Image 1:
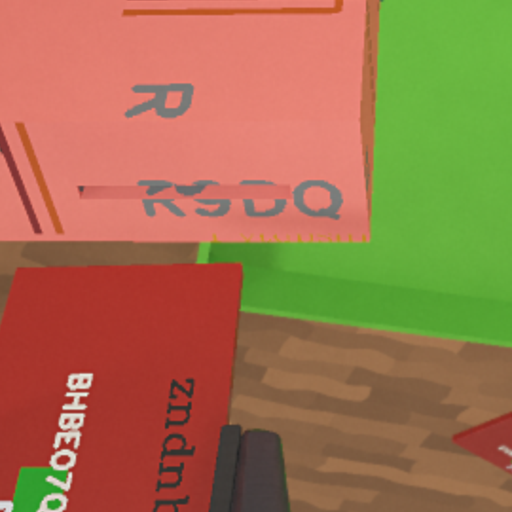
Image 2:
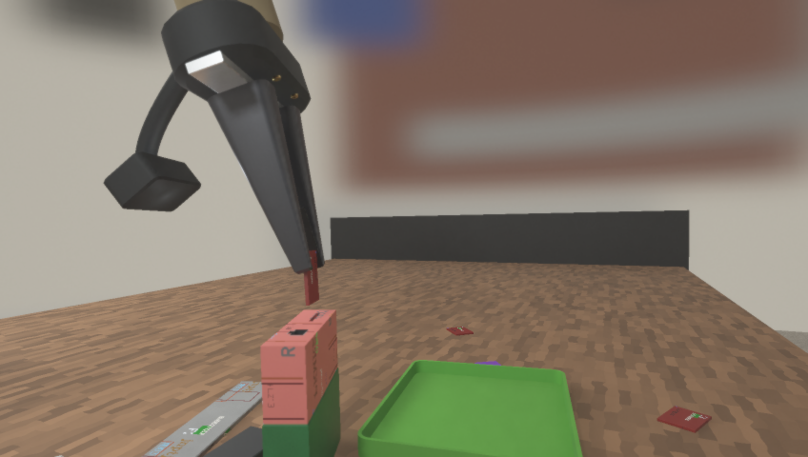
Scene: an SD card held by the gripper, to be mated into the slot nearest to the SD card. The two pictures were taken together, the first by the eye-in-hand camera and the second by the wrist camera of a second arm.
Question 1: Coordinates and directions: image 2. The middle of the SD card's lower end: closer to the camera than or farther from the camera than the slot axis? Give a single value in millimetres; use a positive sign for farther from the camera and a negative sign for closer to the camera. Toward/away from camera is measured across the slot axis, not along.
-4.0

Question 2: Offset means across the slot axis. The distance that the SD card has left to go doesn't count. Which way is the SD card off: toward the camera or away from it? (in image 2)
Toward the camera, 4.0 mm.

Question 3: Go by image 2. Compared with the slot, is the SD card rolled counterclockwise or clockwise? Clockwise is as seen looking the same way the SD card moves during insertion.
Clockwise

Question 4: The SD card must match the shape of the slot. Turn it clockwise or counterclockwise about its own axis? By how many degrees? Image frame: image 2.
Counterclockwise, 2 degrees

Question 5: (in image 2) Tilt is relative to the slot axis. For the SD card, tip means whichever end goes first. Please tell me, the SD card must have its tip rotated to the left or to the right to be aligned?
To the left.

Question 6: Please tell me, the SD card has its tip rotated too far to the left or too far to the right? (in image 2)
Too far to the right.

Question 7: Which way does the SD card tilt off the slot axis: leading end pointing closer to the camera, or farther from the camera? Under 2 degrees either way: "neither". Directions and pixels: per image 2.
Closer

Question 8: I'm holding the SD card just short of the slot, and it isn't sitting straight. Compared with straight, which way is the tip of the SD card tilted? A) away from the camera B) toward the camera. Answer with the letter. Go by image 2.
B

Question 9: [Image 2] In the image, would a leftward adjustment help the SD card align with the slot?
No

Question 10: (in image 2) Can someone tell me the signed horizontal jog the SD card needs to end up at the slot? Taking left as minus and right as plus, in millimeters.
+1.0 mm
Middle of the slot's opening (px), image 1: [184, 192]
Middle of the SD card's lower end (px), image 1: [130, 269]
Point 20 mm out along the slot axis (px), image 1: [150, 362]
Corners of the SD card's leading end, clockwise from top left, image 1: [16, 266], [242, 261], [243, 273], [20, 278]
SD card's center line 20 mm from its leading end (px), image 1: [94, 459]
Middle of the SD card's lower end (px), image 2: [312, 302]
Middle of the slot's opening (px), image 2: [315, 316]
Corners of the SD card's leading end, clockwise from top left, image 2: [305, 305], [316, 299], [319, 299], [309, 305]
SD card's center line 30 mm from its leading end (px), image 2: [309, 254]
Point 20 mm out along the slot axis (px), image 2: [314, 285]
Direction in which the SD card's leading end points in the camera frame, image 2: [0.07, 1.00, 0.00]
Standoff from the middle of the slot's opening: 9.8 mm
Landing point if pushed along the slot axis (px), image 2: [313, 318]
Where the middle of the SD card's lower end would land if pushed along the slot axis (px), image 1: [148, 192]
